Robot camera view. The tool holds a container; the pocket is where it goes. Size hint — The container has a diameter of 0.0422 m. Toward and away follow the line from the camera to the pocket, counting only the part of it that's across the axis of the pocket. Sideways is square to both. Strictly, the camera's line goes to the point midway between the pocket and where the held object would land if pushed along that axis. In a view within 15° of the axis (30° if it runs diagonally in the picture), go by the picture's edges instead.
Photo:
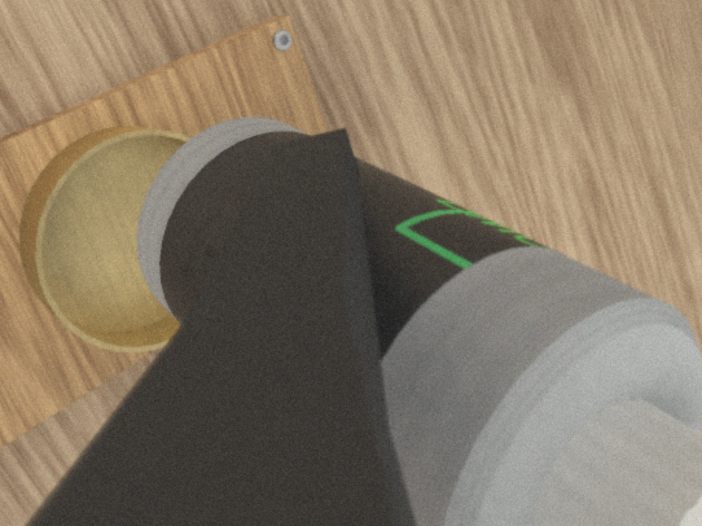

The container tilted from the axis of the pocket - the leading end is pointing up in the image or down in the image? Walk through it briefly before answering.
Leading end at (235, 219)
50 mm back along its center line: (401, 341)
If it were straight, that would be at (405, 276)
The difference has a component of 61.4 px down in the image
At about 7.14 px/mm, that's 61.4 / 7.14 = 8.6 mm
Its tail end leans asin(8.6 / 50) = 10° that way, so its leading end points up in the image
So: up
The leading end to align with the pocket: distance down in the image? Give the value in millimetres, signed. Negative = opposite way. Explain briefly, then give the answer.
Leading end at (235, 219), pocket at (149, 241)
Gap along the axis ≈ 37.7 mm
Pushed straight in, it lands at (158, 193)
Its miss has a component of 47.7 px up in the image
Scale that way ≈ 4.29 px/mm
Offset = 47.7 / 4.29 = 11.1 mm
So: 11.1
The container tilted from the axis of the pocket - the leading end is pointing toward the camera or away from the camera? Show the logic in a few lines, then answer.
If it were straight, the container would be seen about 30° from end-on
It's seen about 36° from end-on
Its tail end leans 36 - 30 = 6° away from the camera, so its leading end points toward the camera
So: toward
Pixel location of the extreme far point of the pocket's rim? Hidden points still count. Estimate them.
(234, 274)
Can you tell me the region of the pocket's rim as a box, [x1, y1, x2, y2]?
[41, 135, 242, 346]
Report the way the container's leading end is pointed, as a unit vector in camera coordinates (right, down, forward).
[-0.52, -0.28, 0.81]
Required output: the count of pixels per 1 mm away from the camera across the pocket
3.9
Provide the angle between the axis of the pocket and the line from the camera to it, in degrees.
25°
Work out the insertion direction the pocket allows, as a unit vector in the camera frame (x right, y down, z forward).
[-0.53, -0.09, 0.85]
